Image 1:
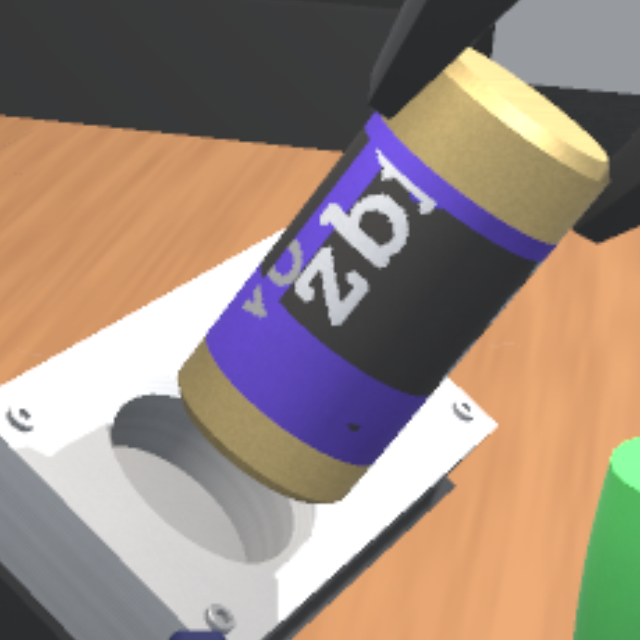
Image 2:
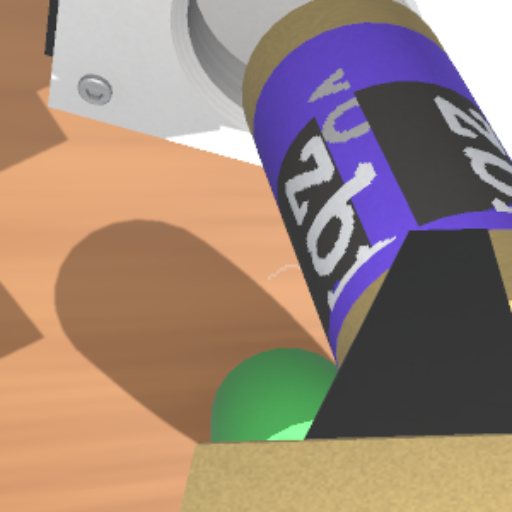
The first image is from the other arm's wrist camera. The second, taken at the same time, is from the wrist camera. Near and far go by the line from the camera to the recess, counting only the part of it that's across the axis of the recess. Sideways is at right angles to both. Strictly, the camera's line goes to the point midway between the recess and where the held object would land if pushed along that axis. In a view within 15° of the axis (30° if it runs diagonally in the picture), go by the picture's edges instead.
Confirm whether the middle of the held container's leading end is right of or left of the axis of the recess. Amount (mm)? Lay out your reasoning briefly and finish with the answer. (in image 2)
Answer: Leading end at (345, 86), recess at (303, 46)
Gap along the axis ≈ 4.1 mm
Pushed straight in, it lands at (344, 69)
Its miss has a component of 39.5 px right
Scale that way ≈ 7.12 px/mm
Offset = 39.5 / 7.12 = 5.5 mm
=> right, 5.5 mm
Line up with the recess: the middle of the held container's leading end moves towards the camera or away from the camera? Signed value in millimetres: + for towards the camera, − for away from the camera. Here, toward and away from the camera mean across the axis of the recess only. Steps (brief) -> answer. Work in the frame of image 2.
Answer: Image 2: leading end at (345, 86), recess at (303, 46)
Image 1: leading end at (254, 441), recess at (211, 467)
Let g be the gap along the axis, d the offset away from image 2's camera, and s the offset to the right in image 2
s ≈ 5.6 mm
In image 2 it looks 4.9 mm out along the axis: 0.52 g + 0.85 d - 0.03 s = 4.9
In image 1 it looks 6.8 mm out along the axis: 0.83 g + 0.12 d + 0.54 s = 6.8
Solving: g = 4.0 mm, d = 3.5 mm
=> 3.5
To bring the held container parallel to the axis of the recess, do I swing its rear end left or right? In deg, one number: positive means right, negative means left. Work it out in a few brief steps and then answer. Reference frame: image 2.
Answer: Leading end at (345, 86)
30 mm back along its center line: (412, 223)
If it were straight, that would be at (356, 228)
The difference has a component of 55.9 px right
At about 8.04 px/mm, that's 55.9 / 8.04 = 7.0 mm
Its rear end leans asin(7.0 / 30) = 13° that way, so its leading end points left
=> -13
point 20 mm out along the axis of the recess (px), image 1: (293, 375)
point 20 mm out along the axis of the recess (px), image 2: (306, 133)
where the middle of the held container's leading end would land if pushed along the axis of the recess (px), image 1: (238, 459)
